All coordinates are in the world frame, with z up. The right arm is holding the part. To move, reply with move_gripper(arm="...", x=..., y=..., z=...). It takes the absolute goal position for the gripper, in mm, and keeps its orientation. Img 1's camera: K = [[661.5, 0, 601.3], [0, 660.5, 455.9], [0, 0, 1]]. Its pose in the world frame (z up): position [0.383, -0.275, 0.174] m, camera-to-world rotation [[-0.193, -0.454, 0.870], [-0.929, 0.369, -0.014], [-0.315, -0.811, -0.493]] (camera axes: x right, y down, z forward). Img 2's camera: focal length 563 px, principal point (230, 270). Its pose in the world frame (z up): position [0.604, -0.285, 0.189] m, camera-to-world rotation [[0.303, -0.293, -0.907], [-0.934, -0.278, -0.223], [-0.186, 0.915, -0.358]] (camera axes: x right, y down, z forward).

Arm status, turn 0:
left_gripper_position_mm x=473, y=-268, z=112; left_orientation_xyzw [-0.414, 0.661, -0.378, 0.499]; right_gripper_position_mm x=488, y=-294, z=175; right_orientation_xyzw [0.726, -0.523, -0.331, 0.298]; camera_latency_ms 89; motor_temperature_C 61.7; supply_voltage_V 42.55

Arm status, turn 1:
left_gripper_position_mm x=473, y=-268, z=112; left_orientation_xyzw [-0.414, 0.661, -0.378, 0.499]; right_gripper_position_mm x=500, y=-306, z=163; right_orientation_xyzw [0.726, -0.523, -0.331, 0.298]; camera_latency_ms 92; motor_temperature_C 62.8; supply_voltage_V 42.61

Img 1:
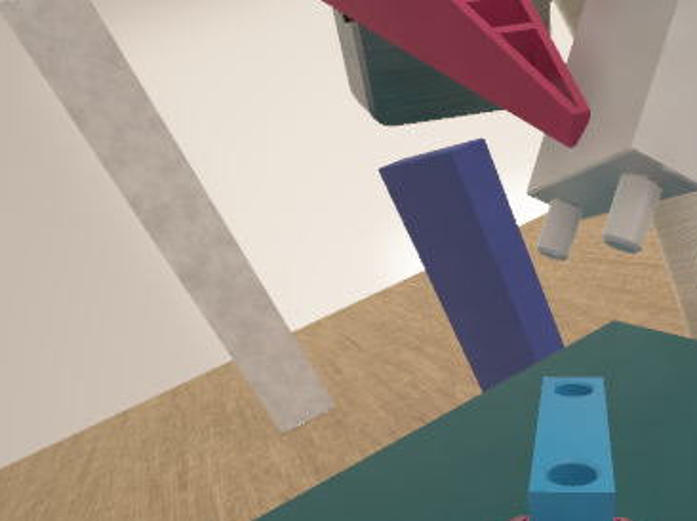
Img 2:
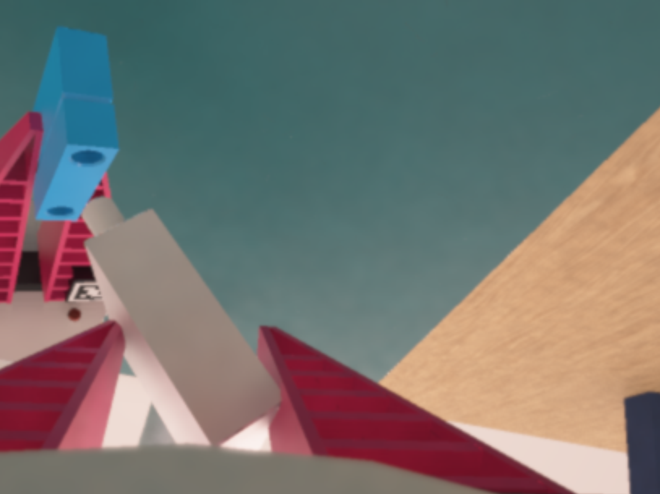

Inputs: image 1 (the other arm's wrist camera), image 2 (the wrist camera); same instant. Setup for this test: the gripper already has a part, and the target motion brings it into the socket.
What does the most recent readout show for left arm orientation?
[-0.414, 0.661, -0.378, 0.499]

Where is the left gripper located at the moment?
x=473, y=-268, z=112

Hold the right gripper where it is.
move_gripper(arm="right", x=500, y=-306, z=163)
